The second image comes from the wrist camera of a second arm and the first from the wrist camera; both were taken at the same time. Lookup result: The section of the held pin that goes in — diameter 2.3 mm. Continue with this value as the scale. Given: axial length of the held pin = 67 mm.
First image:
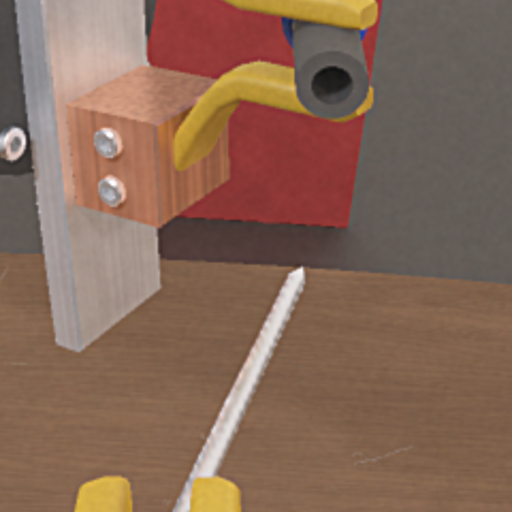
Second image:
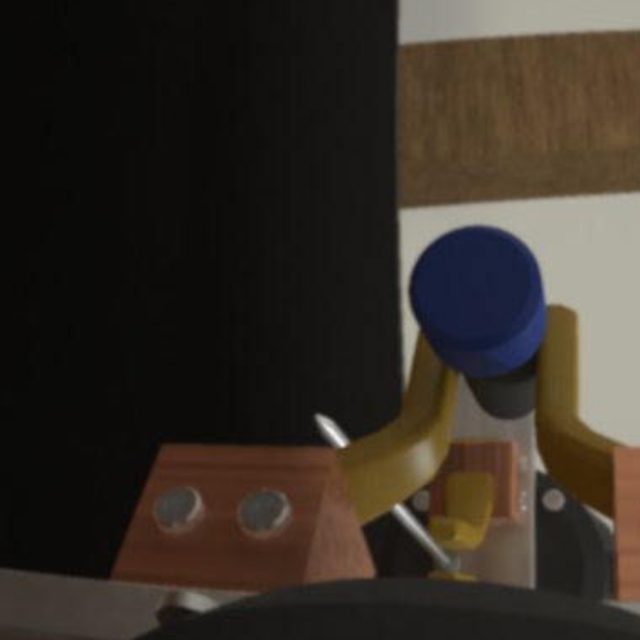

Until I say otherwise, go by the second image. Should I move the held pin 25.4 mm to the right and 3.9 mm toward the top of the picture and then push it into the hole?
No. Swing the held pin's rear end 6 degrees to the left and 12 degrees toward the top of the picture, pivoting on its tip. Then make that move, and guide it straight in.

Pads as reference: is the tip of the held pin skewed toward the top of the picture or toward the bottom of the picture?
Up
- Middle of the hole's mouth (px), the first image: (332, 85)
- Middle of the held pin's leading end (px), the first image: (301, 268)
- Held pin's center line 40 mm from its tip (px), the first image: (226, 426)
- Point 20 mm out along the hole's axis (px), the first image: (340, 152)
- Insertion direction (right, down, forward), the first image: [-0.02, -0.68, 0.74]
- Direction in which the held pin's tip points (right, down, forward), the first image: [0.19, -0.58, 0.79]
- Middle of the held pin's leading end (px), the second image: (315, 415)
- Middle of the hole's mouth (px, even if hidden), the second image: (508, 384)
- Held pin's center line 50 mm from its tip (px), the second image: (422, 536)
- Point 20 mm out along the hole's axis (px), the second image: (521, 420)
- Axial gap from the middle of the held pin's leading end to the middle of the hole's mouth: 2.0 mm
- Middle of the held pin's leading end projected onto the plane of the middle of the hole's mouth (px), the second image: (310, 411)
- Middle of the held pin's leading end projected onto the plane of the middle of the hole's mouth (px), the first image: (301, 261)

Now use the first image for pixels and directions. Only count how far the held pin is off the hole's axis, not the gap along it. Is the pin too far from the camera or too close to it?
Too far from the camera, by 25.1 mm.
